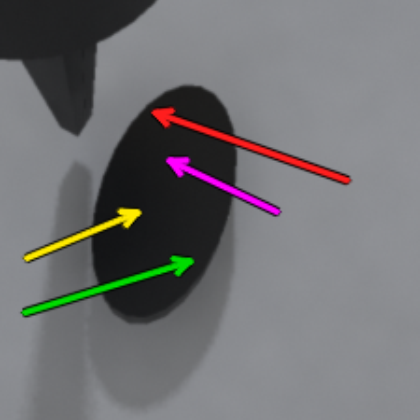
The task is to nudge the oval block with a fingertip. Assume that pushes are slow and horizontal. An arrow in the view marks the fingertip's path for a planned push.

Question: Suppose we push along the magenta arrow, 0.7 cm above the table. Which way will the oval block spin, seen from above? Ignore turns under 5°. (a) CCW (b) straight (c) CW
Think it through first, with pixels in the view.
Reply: The push goes from (277, 211) to (170, 160).
In the view, it goes mostly left.
The center of mass is at (165, 201).
The push's line passes above the center of mass.
Pushing left, above the center of mass, turns it counterclockwise.
Answer: a
